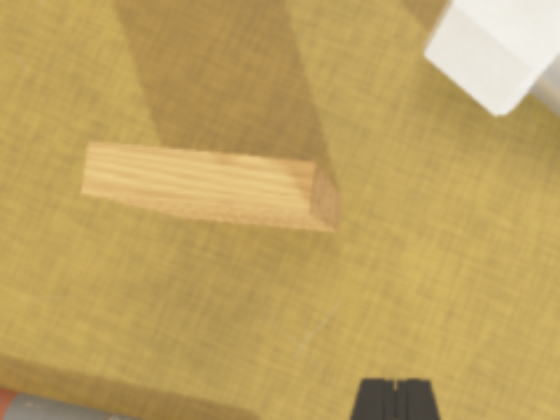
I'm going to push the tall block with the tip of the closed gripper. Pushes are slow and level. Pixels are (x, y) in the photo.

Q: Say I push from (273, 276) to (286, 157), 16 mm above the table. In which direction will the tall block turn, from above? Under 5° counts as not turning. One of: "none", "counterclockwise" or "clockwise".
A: counterclockwise
